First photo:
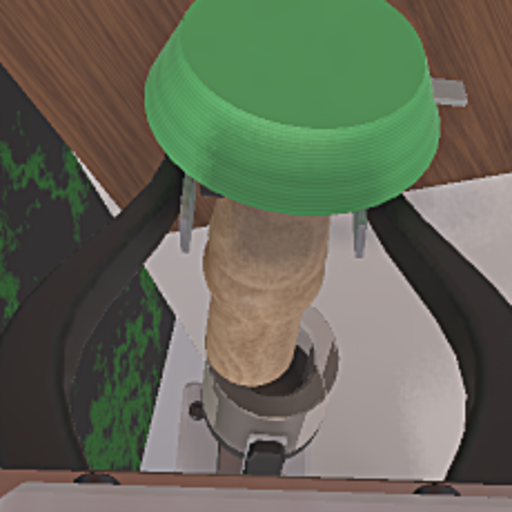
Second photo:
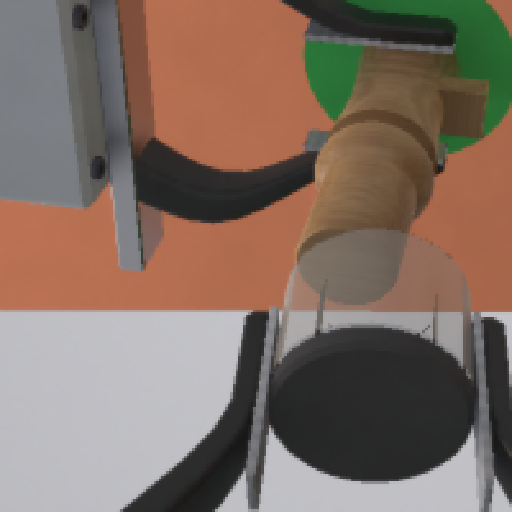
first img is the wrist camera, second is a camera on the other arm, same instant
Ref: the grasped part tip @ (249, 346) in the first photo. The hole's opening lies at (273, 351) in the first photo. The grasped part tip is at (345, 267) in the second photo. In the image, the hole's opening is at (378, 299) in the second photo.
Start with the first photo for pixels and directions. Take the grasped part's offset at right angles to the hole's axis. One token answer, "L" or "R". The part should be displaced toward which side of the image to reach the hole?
R

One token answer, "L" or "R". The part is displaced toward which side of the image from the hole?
L

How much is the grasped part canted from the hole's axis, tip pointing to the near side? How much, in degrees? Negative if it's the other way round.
8

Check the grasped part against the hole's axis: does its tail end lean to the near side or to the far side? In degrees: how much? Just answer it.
far side, 8 deg

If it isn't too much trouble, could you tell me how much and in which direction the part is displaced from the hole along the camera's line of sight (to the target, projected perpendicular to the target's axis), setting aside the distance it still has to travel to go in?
6.9 mm toward the camera

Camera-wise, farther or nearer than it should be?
Nearer
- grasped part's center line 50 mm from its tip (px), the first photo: (281, 168)
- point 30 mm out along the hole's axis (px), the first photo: (289, 279)
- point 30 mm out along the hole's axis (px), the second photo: (386, 182)
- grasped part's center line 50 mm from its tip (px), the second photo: (397, 106)
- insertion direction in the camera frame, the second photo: [-0.03, 0.60, -0.80]
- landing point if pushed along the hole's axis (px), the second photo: (339, 326)
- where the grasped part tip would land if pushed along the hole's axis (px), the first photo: (243, 377)
